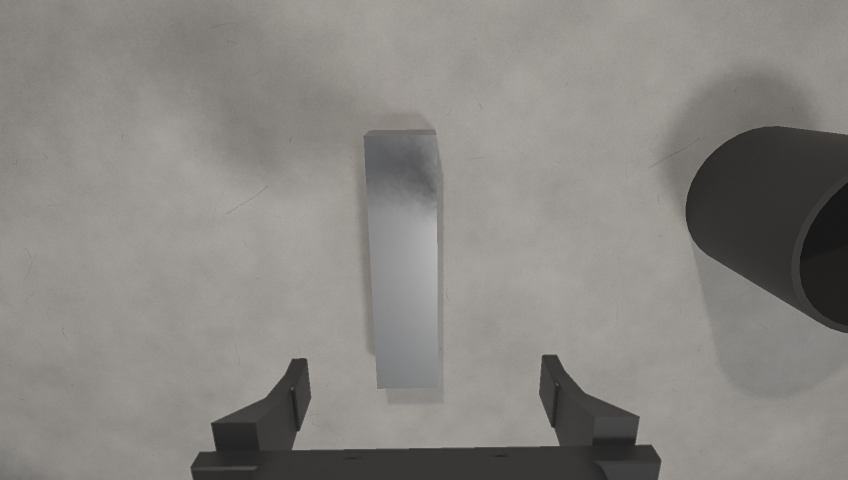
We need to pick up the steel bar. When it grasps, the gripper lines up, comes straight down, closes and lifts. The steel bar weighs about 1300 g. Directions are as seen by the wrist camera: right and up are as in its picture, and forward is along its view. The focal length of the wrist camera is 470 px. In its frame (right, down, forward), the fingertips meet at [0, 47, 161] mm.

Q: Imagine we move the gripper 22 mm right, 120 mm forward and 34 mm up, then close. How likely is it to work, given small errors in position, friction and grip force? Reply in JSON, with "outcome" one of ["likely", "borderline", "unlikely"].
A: {"outcome": "unlikely"}

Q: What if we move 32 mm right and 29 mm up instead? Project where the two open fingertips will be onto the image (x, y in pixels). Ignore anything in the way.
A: [404, 292] and [634, 289]

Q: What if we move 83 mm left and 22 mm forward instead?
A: [111, 361] and [314, 358]

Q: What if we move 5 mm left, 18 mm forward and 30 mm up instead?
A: [306, 286] and [514, 283]

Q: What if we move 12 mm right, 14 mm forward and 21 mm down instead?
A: [351, 422] and [563, 419]
